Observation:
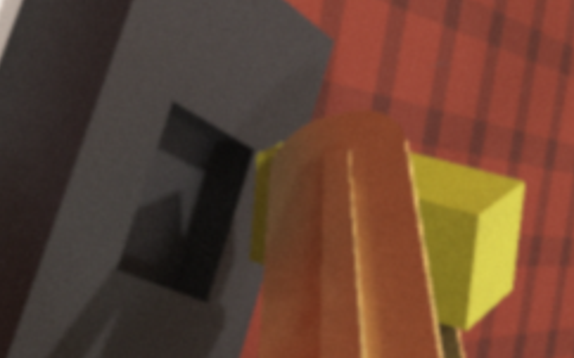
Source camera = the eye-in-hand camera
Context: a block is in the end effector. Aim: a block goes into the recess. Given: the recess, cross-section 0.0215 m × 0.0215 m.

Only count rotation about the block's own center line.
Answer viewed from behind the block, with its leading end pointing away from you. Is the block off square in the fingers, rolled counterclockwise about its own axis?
no

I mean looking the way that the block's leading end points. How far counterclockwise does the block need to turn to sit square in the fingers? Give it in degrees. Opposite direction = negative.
+26

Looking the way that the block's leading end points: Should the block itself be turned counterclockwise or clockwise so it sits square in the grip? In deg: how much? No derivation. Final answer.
26° counterclockwise

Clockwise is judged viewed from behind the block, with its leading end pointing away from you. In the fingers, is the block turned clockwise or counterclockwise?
clockwise
